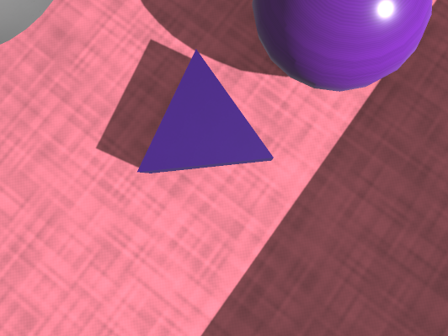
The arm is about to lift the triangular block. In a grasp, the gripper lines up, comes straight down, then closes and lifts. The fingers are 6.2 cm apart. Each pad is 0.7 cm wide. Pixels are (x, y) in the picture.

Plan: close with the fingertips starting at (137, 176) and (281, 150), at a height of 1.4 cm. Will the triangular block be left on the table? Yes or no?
No
